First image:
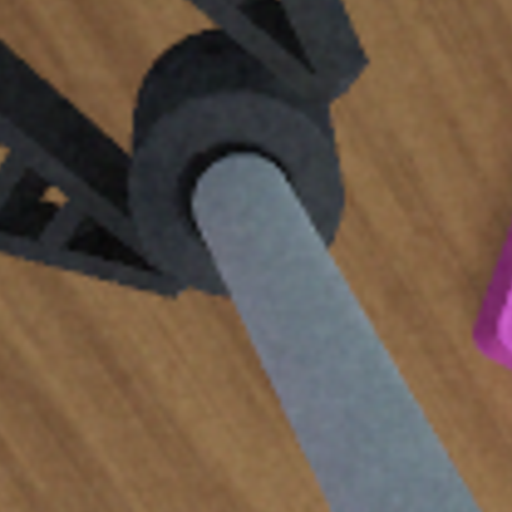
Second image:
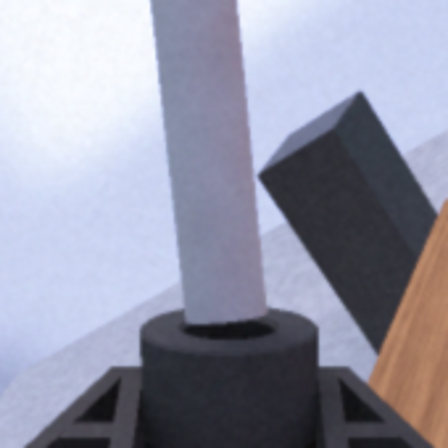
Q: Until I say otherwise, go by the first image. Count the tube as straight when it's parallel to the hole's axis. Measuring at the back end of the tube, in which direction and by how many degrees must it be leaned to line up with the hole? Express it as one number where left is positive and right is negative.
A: +10.0°
